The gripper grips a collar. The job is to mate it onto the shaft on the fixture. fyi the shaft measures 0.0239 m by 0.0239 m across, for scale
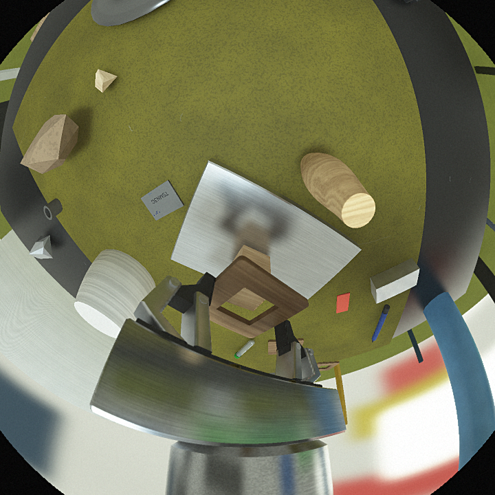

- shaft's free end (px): [247, 299]
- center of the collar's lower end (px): [247, 303]
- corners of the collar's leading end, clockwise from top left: [188, 303], [241, 253], [309, 300], [251, 334]
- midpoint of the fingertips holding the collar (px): [248, 304]
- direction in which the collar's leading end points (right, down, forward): [0.02, -0.57, 0.82]
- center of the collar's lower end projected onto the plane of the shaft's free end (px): [248, 295]
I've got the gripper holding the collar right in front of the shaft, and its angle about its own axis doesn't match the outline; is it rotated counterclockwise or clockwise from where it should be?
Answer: It's rotated 12° clockwise from where it should be.
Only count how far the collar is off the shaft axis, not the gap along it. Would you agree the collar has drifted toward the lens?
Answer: Yes
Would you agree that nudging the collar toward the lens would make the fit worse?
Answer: Yes
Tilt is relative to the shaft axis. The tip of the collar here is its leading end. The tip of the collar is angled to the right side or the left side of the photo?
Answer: It is angled to the left side.
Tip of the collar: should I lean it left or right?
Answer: Right.
